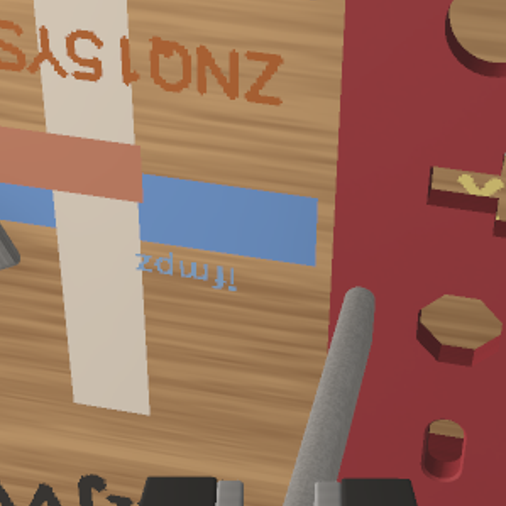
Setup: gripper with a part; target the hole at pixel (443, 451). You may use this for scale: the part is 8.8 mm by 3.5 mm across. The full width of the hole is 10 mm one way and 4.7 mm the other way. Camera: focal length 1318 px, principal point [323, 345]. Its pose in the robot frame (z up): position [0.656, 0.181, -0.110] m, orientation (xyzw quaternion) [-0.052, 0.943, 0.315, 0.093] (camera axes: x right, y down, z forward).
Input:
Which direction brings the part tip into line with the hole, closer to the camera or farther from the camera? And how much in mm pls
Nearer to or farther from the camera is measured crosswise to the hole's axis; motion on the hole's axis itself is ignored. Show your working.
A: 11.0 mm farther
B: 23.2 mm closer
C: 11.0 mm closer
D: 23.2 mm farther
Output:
Tip at [358, 318], hole at [443, 451]
Gap along the axis ≈ 8.1 mm
Pushed straight in, it lands at [371, 279]
Its miss has a component of 148.0 px closer to the camera
Scale that way ≈ 6.38 px/mm
Offset = 148.0 / 6.38 = 23.2 mm
Answer: D

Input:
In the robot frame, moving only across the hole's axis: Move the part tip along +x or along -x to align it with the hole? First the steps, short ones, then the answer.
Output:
Move right ≈ 13.9 mm, along [-0.99, 0.12, 0.00]
Move farther from the camera ≈ 23.2 mm, along [0.12, 0.99, 0.00]
x: 13.9 × -0.99 + 23.2 × 0.12 = -11.0 mm
Answer: -x

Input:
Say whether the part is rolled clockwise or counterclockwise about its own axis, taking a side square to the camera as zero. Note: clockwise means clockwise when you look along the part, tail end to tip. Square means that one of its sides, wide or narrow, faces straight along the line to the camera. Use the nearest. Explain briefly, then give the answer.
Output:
Across its tip, its midline runs from [343, 316] to [373, 320]
Square to the camera, that would run from [344, 314] to [373, 322]
So it's rolled about 9° counterclockwise
Answer: counterclockwise

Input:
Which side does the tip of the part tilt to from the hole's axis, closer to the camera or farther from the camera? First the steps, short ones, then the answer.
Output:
If it were straight, the part would be seen about 37° from end-on
It's seen about 35° from end-on
Its tail end leans 37 - 35 = 2° closer to the camera, so its tip points farther from the camera
Answer: farther

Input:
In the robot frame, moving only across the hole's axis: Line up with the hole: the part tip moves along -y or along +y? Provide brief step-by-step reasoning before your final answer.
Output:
Move right ≈ 13.9 mm, along [-0.99, 0.12, 0.00]
Move farther from the camera ≈ 23.2 mm, along [0.12, 0.99, 0.00]
y: 13.9 × 0.12 + 23.2 × 0.99 = 24.6 mm
Answer: +y

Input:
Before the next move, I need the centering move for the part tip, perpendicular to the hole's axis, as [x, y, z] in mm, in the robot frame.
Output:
[-10.9, 24.8, 0.0]

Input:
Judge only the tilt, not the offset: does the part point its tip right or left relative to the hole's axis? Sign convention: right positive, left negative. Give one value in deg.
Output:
-2

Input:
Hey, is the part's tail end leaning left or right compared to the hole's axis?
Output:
right
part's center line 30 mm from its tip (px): [311, 491]
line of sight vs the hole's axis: 41 deg
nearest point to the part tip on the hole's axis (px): [434, 494]
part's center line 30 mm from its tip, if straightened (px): [300, 496]
